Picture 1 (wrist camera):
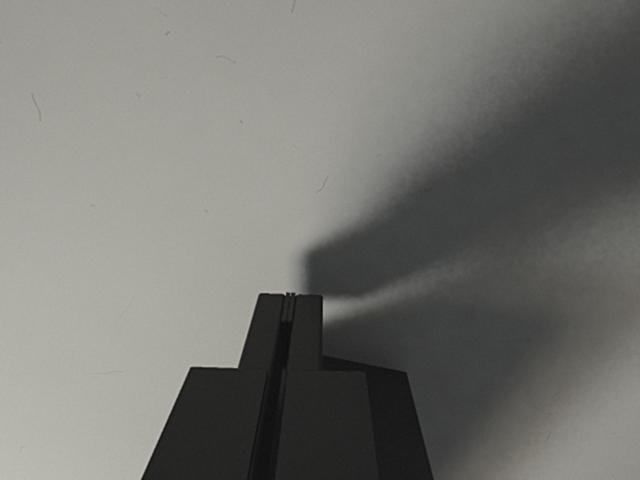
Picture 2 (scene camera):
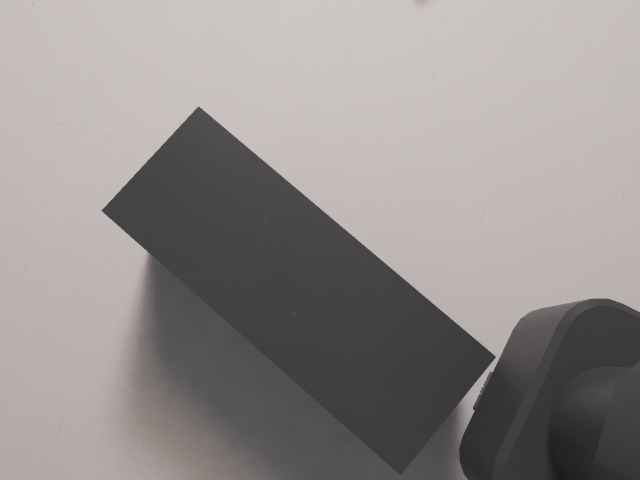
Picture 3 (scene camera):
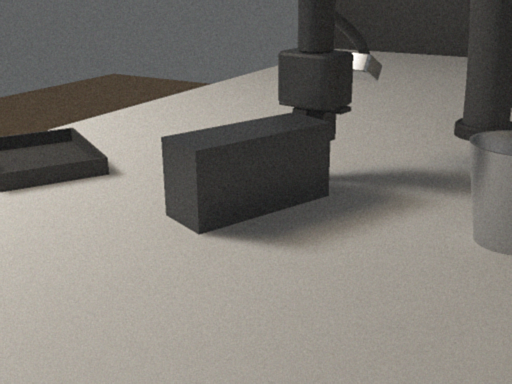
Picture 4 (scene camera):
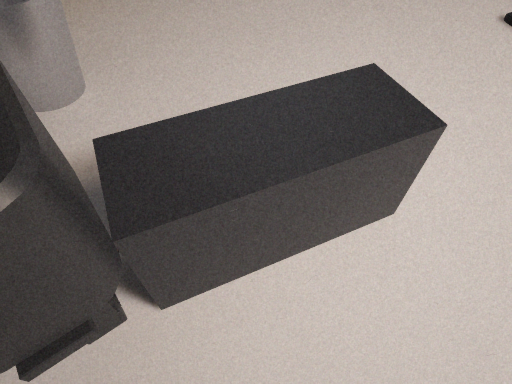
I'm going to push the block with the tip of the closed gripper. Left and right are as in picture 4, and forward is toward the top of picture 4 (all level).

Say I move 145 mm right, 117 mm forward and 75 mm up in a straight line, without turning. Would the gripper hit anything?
Yes.
